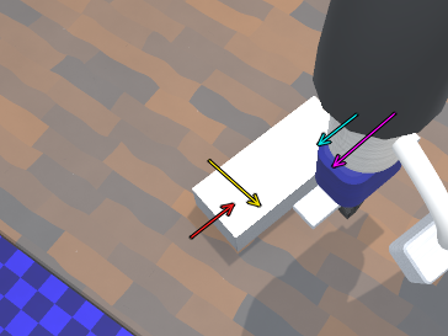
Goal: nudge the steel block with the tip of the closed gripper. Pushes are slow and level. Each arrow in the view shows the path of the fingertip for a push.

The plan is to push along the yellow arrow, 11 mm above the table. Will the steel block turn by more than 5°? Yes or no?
Yes
